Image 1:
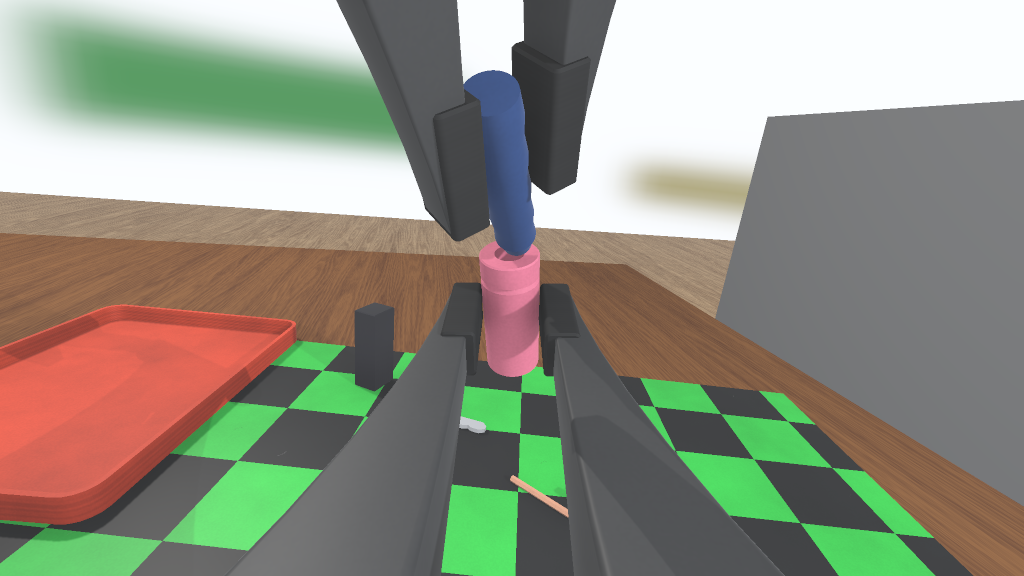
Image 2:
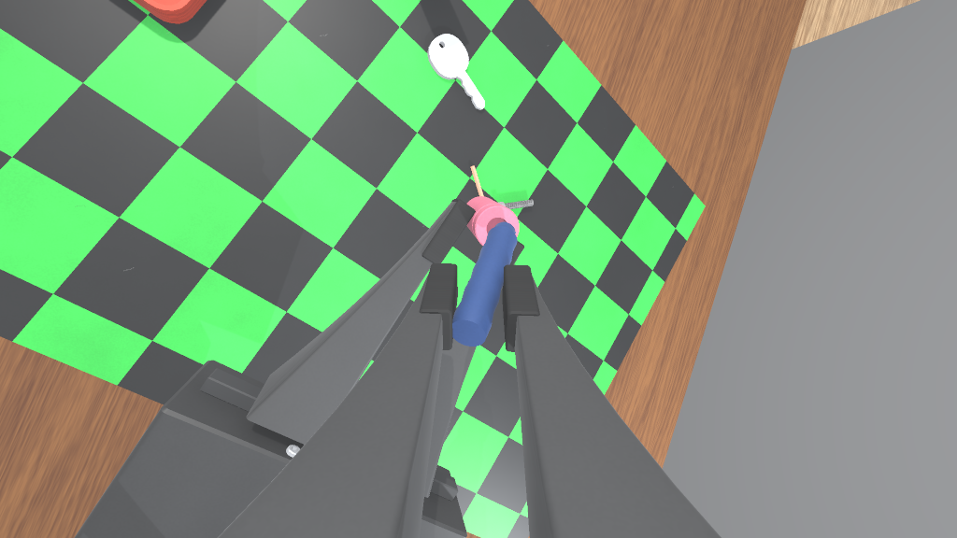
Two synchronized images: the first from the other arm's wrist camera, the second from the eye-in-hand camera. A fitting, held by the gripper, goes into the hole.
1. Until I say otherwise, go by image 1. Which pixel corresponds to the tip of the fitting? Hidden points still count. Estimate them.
(516, 243)

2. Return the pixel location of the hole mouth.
(509, 253)

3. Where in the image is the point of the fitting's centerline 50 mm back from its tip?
(490, 97)

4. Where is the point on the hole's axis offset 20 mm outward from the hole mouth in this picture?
(507, 182)

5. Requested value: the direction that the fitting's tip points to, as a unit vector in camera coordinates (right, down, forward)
[0.10, 0.38, 0.92]

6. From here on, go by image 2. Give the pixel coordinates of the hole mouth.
(497, 228)

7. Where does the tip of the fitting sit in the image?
(505, 231)

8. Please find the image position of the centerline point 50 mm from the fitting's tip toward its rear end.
(468, 330)

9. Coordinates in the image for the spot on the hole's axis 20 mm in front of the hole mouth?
(509, 238)

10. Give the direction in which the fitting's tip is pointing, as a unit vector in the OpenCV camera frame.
[0.24, -0.60, 0.76]

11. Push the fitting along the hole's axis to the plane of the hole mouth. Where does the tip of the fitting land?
(503, 229)

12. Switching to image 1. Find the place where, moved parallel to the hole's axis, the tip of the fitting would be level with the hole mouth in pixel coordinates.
(517, 251)

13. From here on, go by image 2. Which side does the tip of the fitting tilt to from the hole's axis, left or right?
right

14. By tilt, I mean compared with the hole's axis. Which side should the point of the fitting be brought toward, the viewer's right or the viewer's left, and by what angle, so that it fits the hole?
The viewer's left, 22°

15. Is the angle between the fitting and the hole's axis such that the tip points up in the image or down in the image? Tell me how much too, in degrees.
up, 22°

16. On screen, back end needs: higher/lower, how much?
Higher, 22°
